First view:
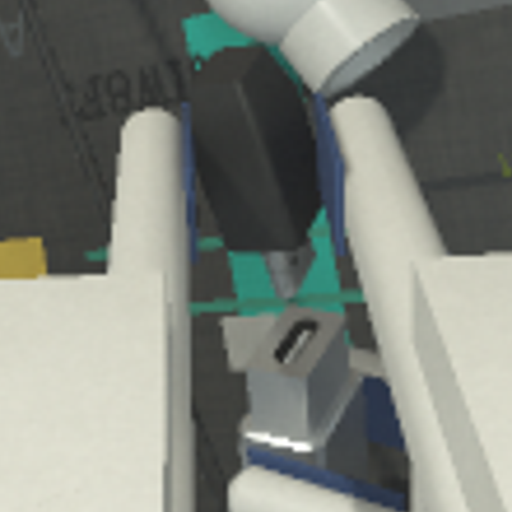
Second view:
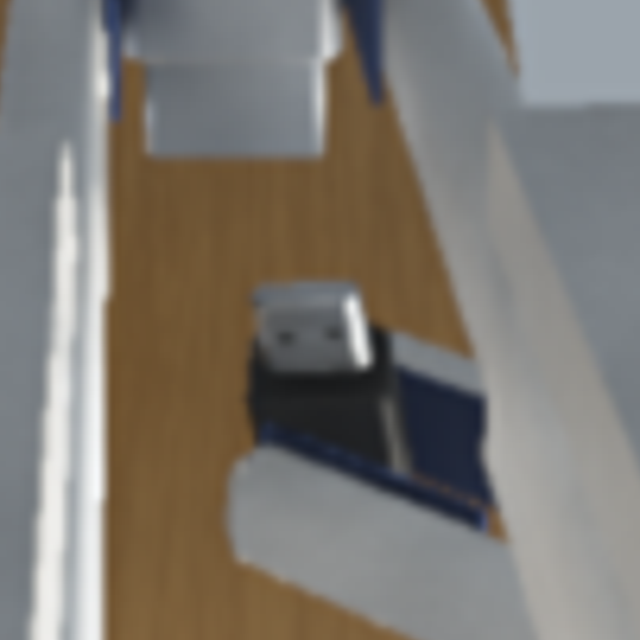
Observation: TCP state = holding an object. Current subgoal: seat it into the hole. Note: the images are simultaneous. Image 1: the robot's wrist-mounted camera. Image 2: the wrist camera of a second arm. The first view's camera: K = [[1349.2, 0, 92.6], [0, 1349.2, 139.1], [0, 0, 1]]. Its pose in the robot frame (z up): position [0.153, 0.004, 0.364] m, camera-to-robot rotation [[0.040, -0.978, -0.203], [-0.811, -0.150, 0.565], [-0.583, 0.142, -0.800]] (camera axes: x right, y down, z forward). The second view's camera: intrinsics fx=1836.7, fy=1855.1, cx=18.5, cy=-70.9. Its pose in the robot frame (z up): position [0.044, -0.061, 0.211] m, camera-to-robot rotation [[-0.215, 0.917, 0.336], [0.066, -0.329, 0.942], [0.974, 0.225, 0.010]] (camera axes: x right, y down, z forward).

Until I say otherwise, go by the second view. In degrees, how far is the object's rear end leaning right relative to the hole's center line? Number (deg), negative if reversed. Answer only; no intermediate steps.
7

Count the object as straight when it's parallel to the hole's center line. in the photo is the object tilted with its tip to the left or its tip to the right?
left

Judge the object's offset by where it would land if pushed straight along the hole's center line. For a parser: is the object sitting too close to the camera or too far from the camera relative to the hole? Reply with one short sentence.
It is too close to the camera.

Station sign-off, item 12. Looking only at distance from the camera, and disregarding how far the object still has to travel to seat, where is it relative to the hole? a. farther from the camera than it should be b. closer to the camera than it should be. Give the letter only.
b

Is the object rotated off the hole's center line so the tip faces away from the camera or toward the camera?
toward

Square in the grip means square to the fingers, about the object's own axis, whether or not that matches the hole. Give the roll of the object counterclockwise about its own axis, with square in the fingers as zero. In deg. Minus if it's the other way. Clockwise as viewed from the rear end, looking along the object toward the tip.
-24
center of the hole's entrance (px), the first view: (296, 340)
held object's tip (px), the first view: (296, 276)
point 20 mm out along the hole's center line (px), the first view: (283, 183)
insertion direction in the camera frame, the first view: [0.13, 0.89, 0.43]
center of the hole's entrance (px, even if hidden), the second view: (237, 134)
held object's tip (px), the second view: (303, 291)
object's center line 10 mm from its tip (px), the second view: (323, 390)
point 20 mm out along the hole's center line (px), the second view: (247, 363)
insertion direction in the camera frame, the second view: [-0.08, -0.94, -0.32]
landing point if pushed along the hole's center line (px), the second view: (299, 150)
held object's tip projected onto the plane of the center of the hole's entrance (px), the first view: (304, 368)
